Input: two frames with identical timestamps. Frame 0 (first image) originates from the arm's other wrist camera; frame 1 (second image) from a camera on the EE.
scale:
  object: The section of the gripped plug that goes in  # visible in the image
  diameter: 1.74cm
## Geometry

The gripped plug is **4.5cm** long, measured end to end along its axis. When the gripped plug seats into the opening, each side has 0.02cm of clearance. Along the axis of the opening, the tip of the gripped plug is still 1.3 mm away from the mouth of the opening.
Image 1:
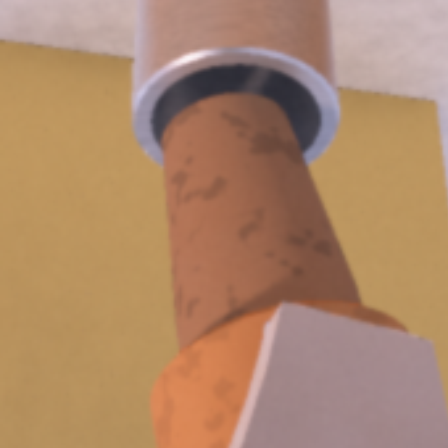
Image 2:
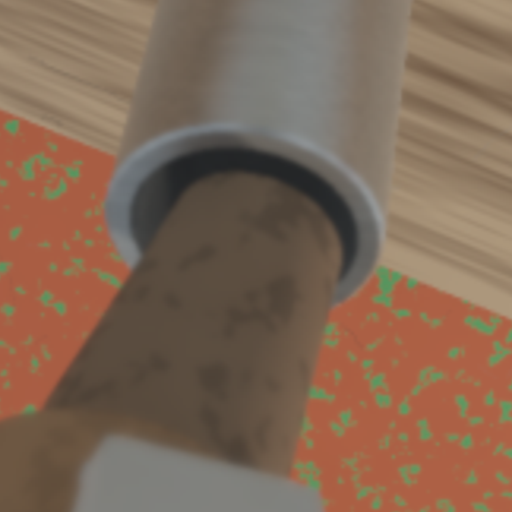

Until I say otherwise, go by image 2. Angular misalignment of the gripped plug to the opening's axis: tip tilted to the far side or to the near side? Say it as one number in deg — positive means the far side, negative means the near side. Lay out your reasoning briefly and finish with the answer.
If it were straight, the gripped plug would be seen about 47° from end-on
It's seen about 46° from end-on
Its rear end leans 47 - 46 = 1° to the near side, so its tip points to the far side
Answer: 1

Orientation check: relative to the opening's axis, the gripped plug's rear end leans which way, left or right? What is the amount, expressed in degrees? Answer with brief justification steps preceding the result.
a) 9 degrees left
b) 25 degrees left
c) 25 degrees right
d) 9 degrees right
Tip at (256, 240)
20 mm back along its center line: (172, 433)
If it were straight, that would be at (219, 448)
The difference has a component of 48.6 px left
At about 14.58 px/mm, that's 48.6 / 14.58 = 3.3 mm
Its rear end leans asin(3.3 / 20) = 9° that way, so its tip points right
Answer: a

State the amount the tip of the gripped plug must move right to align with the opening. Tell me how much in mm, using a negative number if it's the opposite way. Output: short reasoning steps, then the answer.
Tip at (256, 240), opening at (243, 231)
Gap along the axis ≈ 1.3 mm
Pushed straight in, it lands at (258, 228)
Its miss has a component of 14.5 px right
Scale that way ≈ 13.01 px/mm
Offset = 14.5 / 13.01 = 1.1 mm
Answer: -1.1

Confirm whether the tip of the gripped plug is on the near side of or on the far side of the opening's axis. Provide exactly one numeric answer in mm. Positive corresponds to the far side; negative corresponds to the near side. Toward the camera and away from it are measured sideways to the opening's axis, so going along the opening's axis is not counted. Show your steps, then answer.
Image 2: tip at (256, 240), opening at (243, 231)
Image 1: tip at (226, 136), opening at (236, 123)
Let g be the gap along the axis, d the offset away from image 2's camera, and s the offset to the right in image 2
s ≈ 1.1 mm
In image 2 it looks 0.5 mm out along the axis: 0.72 g + 0.69 d = 0.5
In image 1 it looks 1.3 mm out along the axis: 0.74 g - 0.67 d - 0.04 s = 1.3
Solving: g = 1.3 mm, d = -0.6 mm
Answer: -0.6
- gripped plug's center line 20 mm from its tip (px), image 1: (263, 293)
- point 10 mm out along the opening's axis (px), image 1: (238, 197)
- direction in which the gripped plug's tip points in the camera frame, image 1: [-0.27, -0.74, 0.62]
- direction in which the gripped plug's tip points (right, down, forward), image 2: [0.27, -0.63, 0.73]
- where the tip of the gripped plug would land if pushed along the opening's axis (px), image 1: (225, 127)

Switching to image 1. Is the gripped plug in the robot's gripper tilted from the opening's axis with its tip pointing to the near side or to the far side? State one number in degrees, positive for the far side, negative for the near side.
-2

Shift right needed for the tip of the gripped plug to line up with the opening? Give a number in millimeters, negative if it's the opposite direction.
1.1
